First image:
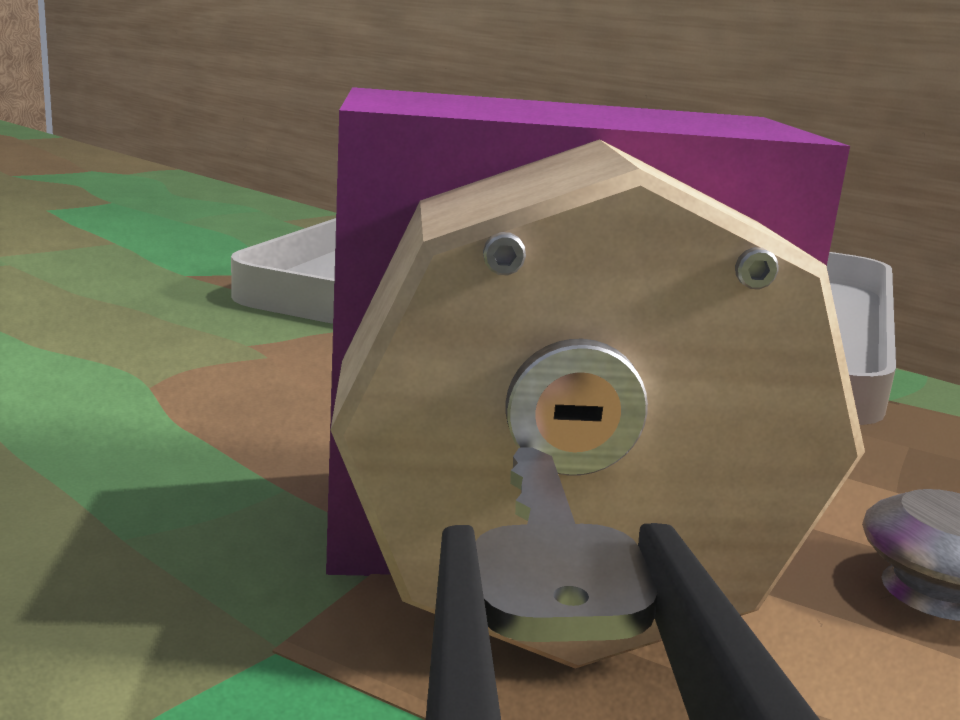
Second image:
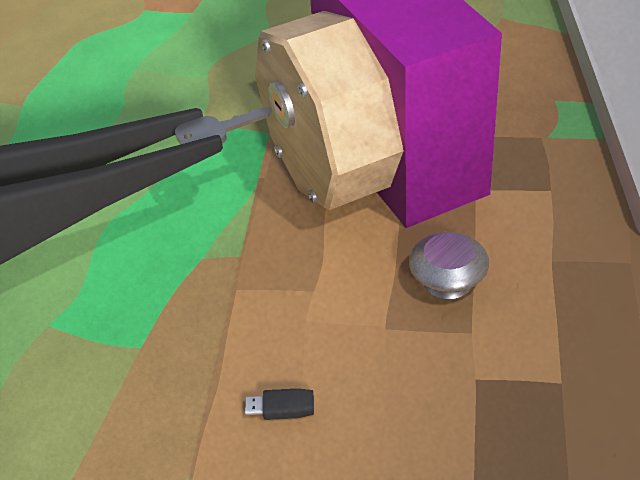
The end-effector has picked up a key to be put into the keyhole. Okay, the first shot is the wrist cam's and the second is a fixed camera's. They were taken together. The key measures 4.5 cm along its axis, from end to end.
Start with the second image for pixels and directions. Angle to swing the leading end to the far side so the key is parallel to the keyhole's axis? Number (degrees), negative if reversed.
-1
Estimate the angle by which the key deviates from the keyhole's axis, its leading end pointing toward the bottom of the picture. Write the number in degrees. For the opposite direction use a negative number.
0
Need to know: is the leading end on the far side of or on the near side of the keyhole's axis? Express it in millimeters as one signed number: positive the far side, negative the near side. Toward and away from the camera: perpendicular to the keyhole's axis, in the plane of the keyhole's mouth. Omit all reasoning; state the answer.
10
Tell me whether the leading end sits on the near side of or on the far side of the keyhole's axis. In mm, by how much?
10 mm to the far side
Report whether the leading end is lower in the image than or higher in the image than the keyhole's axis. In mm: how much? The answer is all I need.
0 mm
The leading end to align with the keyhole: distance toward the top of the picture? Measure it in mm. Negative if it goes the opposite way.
0
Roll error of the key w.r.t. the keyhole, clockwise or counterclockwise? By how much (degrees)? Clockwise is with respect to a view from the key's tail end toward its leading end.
3° counterclockwise
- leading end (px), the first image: (525, 454)
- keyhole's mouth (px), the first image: (578, 412)
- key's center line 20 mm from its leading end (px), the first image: (544, 518)
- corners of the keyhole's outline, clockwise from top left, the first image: (555, 404), (603, 406), (601, 421), (553, 419)
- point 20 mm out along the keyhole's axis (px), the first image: (603, 472)
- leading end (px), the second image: (270, 109)
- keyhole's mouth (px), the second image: (278, 105)
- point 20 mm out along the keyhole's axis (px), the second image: (237, 120)
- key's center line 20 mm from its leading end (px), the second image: (230, 123)
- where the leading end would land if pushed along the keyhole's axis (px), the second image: (272, 108)
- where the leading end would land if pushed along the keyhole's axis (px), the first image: (524, 451)
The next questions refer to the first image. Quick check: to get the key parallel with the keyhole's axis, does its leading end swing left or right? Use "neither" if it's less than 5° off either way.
neither
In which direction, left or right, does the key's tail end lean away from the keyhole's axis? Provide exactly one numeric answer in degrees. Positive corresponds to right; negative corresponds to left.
1
